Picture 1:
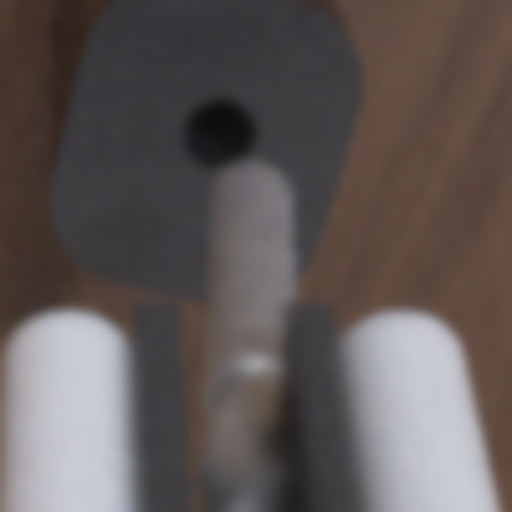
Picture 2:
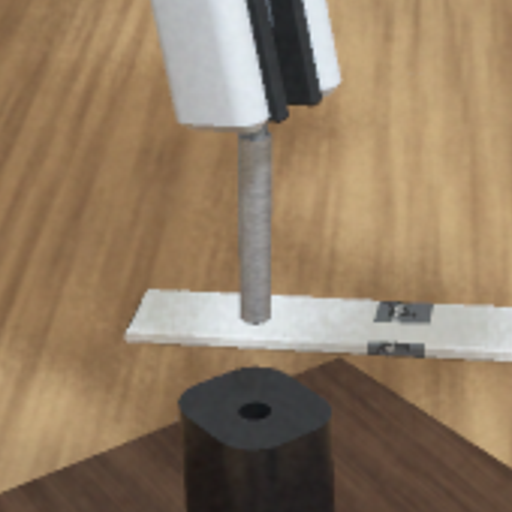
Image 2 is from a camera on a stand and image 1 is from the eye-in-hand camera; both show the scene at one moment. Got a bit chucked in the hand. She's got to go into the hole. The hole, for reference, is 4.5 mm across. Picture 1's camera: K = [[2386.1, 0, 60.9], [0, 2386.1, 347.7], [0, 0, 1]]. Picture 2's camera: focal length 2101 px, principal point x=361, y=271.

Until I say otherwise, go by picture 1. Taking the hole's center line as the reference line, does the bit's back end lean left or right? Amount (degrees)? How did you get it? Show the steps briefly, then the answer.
Leading end at x=250, y=196
30 mm back along its center line: x=251, y=450
If it were straight, that would be at x=303, y=448
The difference has a component of 50.9 px left
At about 24.13 px/mm, that's 50.9 / 24.13 = 2.1 mm
Its back end leans asin(2.1 / 30) = 4° that way, so its leading end points right
Final answer: 4° left
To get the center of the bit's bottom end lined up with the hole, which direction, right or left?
Left
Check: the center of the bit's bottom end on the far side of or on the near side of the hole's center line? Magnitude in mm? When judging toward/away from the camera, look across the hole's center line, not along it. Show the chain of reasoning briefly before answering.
Picture 1: leading end at x=250, y=196, hole at x=219, y=134
Picture 2: leading end at x=255, y=319, hole at x=254, y=411
Let g be the gap along the axis, d the offset away from picture 1's camera, and s the offset to the right in picture 1
s ≈ 1.0 mm
In picture 1 it looks 3.5 mm out along the axis: 0.33 g + 0.94 d - 0.01 s = 3.5
In picture 2 it looks 11.8 mm out along the axis: 0.85 g + 0.27 d - 0.45 s = 11.8
Solving: g = 14.9 mm, d = -1.5 mm
Final answer: 1.5 mm to the near side
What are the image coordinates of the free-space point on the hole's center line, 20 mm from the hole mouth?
x=243, y=261
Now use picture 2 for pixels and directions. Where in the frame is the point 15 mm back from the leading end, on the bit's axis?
x=255, y=211
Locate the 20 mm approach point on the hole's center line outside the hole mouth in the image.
x=247, y=278
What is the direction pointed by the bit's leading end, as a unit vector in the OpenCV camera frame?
[-0.02, 0.91, 0.42]
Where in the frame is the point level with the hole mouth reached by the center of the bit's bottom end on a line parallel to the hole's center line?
x=260, y=417
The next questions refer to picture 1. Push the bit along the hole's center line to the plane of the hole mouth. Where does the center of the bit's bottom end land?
x=232, y=108
